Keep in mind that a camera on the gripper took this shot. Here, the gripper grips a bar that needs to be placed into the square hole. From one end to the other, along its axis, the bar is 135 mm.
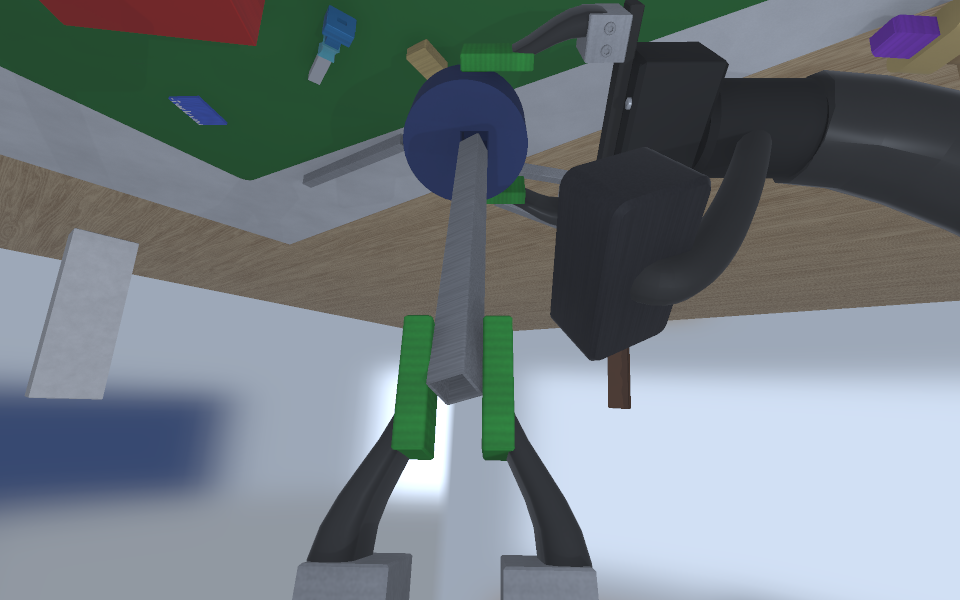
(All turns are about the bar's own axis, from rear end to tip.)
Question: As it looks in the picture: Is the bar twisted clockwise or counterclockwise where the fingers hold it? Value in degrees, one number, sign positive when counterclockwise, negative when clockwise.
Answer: 26
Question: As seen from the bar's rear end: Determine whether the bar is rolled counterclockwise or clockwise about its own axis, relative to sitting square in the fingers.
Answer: counterclockwise
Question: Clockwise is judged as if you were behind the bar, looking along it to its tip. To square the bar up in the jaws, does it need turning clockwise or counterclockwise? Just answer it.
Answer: clockwise
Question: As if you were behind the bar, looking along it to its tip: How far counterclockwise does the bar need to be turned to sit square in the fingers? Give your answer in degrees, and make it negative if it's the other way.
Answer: -26
